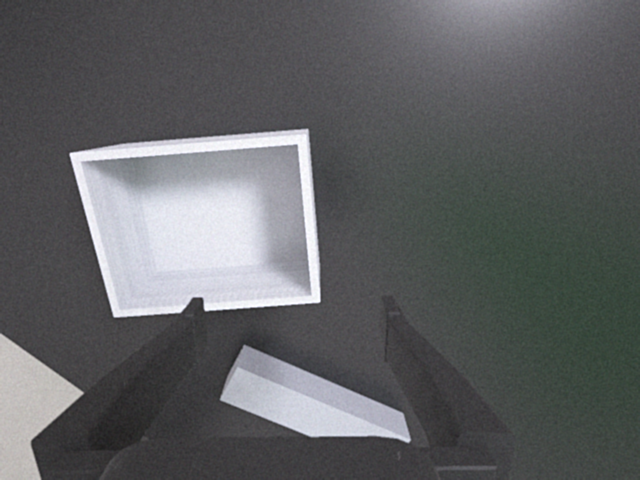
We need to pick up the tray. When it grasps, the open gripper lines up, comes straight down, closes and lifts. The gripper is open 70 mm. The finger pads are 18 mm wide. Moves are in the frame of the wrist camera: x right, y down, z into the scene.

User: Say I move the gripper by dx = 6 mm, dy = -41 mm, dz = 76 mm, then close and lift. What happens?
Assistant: It's held firmly, and lifts cleanly.
